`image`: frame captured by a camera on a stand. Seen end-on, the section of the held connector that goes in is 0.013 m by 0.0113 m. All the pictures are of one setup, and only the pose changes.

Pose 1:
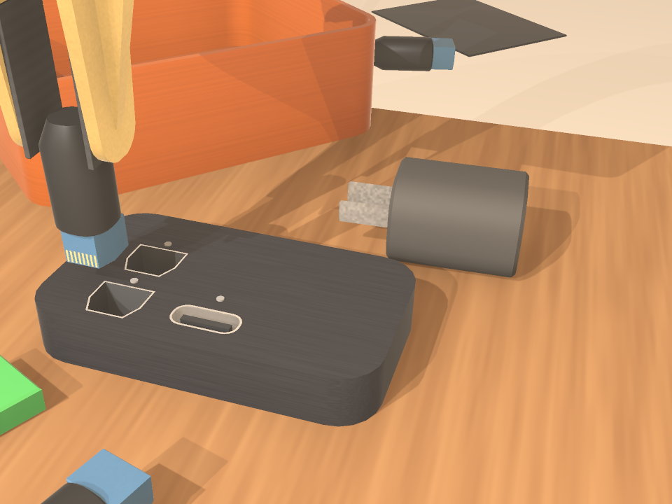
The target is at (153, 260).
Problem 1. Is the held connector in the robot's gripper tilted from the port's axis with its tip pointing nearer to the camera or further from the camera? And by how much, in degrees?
further, 3°

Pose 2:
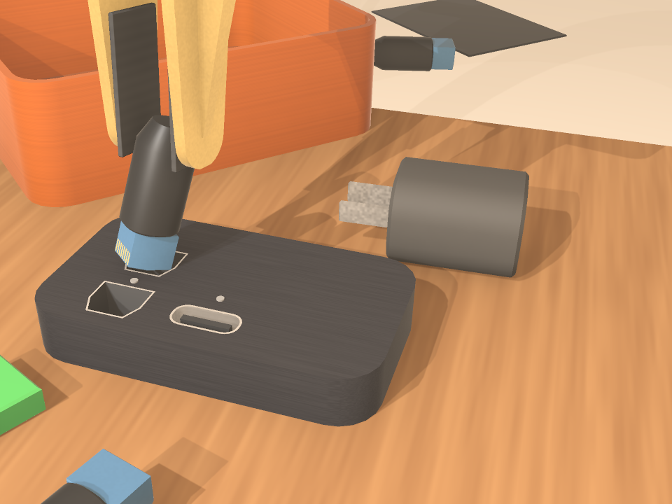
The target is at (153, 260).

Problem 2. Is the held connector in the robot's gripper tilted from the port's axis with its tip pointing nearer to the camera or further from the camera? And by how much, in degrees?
nearer, 5°

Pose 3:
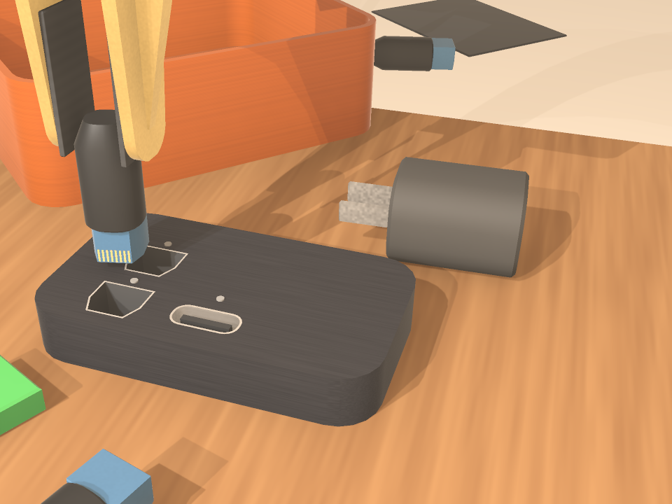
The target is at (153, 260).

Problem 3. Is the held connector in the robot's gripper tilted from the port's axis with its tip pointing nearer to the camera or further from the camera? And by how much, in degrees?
0°
